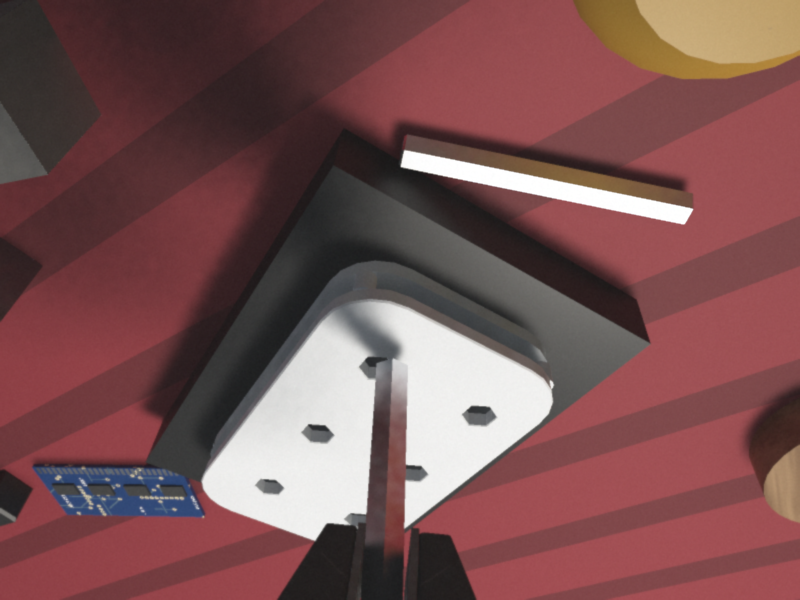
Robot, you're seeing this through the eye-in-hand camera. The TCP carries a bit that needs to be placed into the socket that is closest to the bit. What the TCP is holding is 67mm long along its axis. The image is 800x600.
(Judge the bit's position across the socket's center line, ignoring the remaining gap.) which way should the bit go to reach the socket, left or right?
left
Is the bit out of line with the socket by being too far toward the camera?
Yes
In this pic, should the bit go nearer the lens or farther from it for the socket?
Farther
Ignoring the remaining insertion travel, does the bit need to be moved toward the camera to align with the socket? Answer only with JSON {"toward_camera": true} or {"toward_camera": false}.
{"toward_camera": false}
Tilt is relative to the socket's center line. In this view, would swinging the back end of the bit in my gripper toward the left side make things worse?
No
